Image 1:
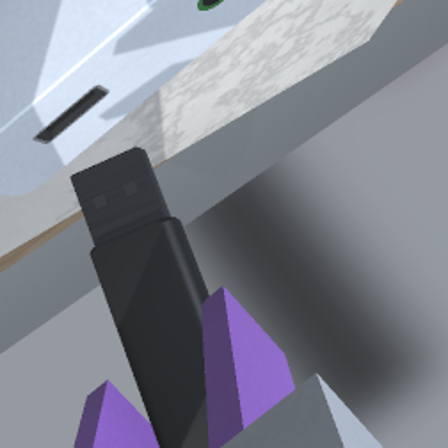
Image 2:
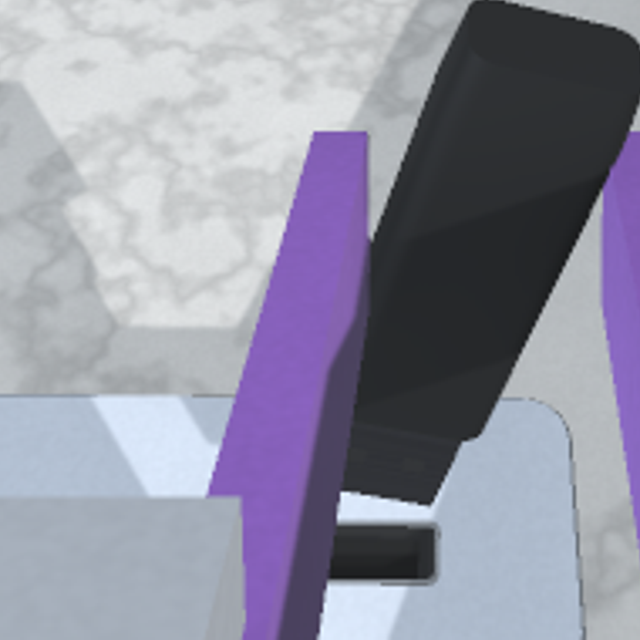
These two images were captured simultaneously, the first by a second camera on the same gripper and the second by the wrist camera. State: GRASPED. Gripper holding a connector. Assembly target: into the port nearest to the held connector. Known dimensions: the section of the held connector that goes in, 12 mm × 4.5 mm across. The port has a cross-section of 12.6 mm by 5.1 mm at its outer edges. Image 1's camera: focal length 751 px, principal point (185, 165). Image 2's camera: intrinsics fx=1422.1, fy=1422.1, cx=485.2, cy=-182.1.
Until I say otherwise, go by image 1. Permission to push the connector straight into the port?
Not yet. Tilt the connector's rear end 15° to the right and 5° toward the viewer, pivoting on its leading end. Shift the connector 2 mm toward the viewer. Then slide it straight in.
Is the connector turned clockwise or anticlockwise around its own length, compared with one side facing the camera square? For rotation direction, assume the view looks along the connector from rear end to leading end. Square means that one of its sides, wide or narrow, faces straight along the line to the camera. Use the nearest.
anticlockwise
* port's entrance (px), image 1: (71, 115)
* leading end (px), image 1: (107, 162)
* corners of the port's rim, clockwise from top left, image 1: (34, 137), (95, 86), (107, 92), (48, 141)
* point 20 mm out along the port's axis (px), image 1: (143, 215)
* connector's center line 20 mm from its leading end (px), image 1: (152, 282)
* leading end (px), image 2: (369, 474)
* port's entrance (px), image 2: (367, 552)
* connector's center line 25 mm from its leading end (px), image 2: (446, 298)
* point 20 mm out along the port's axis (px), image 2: (364, 423)
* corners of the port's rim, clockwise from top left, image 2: (302, 525), (434, 526), (433, 579), (297, 578)
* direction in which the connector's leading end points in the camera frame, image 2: [-0.29, 0.81, 0.51]
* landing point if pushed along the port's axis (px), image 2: (370, 530)
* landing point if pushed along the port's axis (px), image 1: (76, 118)
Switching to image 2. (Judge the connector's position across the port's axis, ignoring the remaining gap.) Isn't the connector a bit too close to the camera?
No
